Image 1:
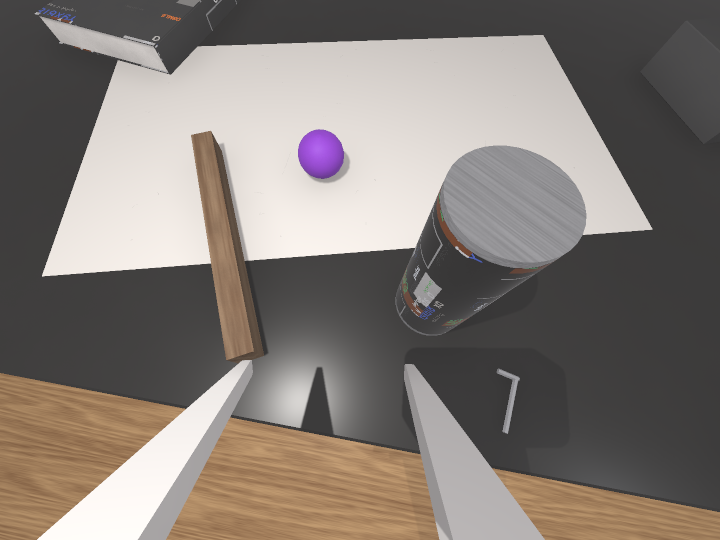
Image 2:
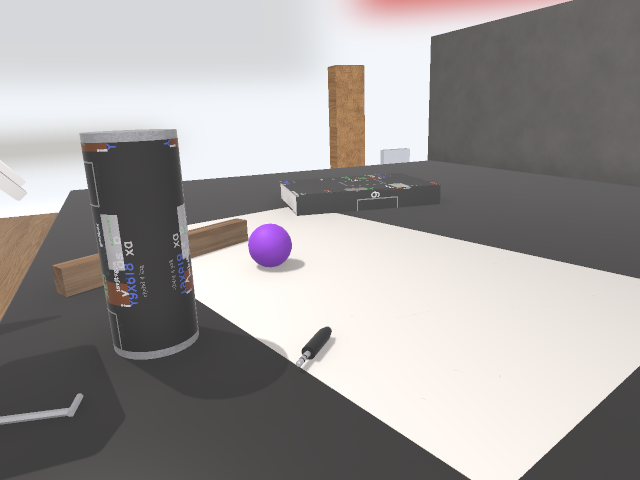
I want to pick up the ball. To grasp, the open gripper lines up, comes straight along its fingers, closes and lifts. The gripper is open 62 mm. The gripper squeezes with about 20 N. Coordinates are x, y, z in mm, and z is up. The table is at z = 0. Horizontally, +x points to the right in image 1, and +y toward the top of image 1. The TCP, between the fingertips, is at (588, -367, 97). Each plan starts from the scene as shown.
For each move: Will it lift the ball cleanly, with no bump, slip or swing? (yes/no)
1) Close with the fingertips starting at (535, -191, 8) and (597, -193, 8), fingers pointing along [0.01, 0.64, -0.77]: no
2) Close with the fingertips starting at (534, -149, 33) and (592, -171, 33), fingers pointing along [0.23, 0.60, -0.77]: no
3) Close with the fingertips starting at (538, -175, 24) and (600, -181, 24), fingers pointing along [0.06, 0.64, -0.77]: yes
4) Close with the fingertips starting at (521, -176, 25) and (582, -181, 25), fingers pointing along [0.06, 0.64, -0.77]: no
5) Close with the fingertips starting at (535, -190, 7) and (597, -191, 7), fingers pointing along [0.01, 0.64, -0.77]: no
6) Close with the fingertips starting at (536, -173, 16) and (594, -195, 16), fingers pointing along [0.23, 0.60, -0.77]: yes
